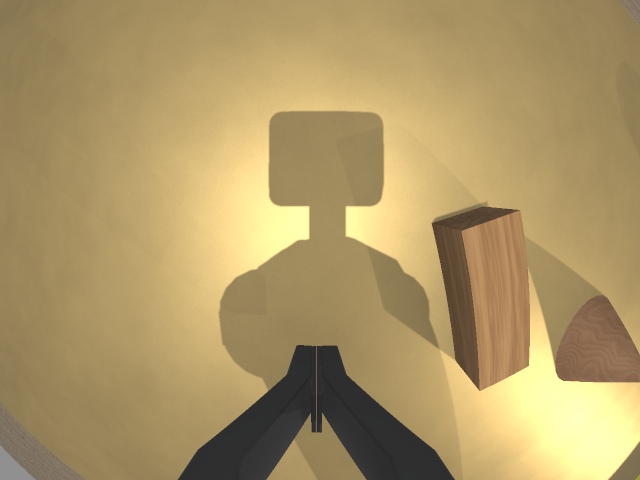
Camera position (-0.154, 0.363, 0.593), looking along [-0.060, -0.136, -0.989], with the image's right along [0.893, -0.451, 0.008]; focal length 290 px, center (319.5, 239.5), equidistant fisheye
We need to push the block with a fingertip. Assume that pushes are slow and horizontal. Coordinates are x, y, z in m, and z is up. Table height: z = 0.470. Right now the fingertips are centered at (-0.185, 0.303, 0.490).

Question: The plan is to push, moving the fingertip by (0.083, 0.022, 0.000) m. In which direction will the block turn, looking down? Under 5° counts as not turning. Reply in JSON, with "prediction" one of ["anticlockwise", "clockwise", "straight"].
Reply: {"prediction": "clockwise"}

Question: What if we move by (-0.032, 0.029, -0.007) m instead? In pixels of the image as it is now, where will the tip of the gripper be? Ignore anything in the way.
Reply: (219, 328)
